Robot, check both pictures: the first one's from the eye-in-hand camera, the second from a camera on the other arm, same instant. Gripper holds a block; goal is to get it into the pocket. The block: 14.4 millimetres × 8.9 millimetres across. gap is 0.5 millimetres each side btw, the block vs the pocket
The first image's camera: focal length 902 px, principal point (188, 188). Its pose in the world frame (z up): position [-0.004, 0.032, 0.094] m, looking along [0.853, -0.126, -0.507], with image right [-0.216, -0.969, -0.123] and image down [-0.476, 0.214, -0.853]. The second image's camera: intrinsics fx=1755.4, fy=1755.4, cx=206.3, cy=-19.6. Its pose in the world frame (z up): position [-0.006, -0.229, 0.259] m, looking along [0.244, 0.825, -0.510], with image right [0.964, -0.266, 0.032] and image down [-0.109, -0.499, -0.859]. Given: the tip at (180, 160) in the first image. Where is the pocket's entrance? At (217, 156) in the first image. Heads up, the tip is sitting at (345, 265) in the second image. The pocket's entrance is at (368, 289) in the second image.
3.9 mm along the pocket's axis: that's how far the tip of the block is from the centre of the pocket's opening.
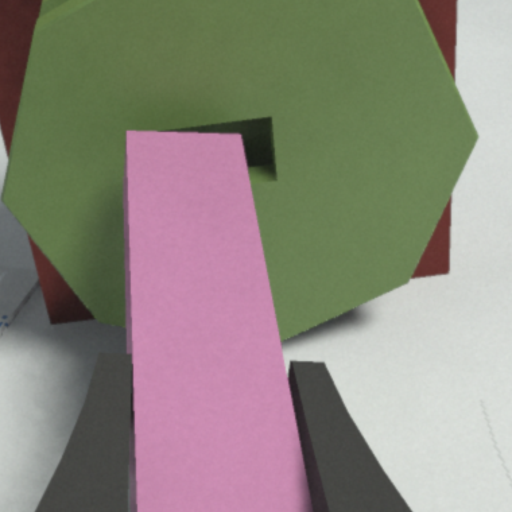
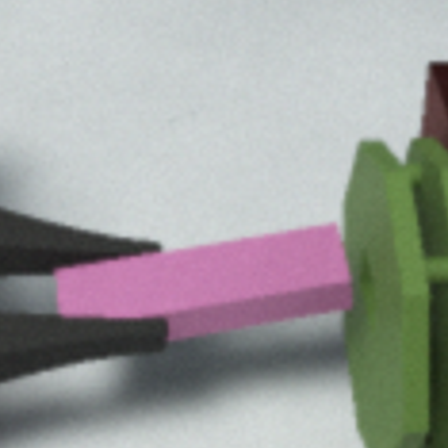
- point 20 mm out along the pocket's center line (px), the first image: (230, 239)
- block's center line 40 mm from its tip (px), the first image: (207, 420)
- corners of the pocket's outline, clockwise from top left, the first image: (155, 131), (271, 116), (277, 180), (165, 195)
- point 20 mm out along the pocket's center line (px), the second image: (265, 293)
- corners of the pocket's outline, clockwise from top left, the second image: (363, 244), (377, 296), (373, 336), (359, 283)
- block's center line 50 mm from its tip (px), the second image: (90, 308)
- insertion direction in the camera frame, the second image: [0.99, -0.02, 0.10]
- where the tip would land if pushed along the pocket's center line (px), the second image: (364, 264)
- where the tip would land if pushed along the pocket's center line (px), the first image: (179, 146)
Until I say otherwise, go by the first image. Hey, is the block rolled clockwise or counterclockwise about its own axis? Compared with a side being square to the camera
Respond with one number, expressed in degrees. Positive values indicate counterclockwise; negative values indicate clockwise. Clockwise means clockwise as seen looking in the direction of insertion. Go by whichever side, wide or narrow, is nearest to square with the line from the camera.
-9.5
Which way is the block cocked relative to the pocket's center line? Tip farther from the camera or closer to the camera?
closer
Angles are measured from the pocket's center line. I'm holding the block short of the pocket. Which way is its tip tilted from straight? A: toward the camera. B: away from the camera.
A
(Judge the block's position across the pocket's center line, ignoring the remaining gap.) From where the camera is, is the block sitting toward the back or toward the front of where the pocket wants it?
front
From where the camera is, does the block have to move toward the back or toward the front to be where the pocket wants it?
back
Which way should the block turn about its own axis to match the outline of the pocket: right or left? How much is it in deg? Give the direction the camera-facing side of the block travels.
left, 11.7 deg
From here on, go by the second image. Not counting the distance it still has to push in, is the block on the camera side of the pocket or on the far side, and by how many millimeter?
On the far side, 2.1 mm.
